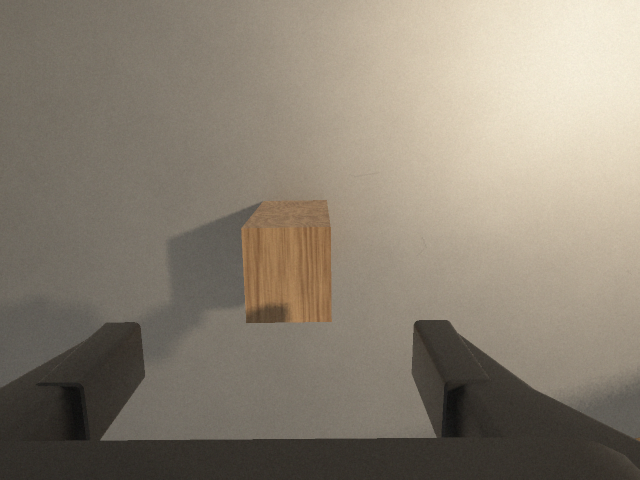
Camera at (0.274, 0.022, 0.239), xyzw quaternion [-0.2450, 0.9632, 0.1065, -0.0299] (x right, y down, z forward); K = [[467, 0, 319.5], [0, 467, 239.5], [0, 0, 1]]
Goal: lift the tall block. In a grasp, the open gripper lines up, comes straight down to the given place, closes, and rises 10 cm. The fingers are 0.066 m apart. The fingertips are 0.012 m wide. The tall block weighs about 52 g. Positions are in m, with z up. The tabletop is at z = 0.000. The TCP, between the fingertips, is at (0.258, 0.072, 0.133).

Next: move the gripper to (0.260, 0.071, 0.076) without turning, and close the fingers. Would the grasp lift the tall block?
No
